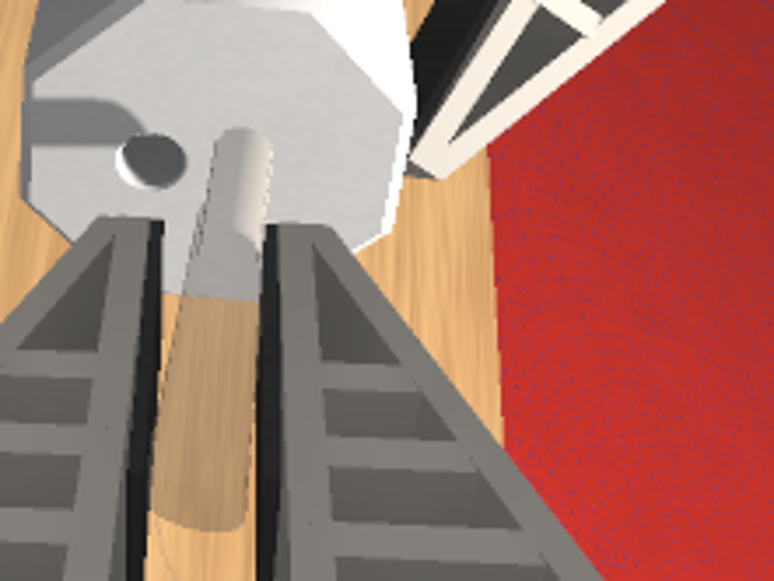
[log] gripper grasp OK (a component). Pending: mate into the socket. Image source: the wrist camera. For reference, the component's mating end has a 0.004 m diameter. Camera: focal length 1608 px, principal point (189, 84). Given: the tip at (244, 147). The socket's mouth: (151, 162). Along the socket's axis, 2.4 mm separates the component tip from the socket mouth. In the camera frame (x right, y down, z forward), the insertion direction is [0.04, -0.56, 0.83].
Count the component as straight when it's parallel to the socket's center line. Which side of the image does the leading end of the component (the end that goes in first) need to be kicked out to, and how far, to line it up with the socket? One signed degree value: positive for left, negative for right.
5°
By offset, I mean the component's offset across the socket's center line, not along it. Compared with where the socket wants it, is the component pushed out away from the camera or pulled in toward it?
Pulled in
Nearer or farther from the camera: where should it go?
farther
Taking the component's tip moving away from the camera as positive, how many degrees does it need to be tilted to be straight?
10°
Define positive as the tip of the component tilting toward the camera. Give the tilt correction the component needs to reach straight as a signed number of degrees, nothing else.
-10
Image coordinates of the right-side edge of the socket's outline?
(184, 164)
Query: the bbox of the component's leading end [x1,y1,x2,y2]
[215, 126, 273, 167]
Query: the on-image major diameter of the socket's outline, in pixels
65
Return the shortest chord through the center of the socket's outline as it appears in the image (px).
52
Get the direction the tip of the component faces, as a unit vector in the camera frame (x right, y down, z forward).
[0.13, -0.68, 0.72]
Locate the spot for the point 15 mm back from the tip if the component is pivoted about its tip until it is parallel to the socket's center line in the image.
(241, 293)
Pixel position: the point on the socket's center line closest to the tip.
(149, 182)
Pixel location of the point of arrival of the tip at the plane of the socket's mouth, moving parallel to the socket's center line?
(244, 127)
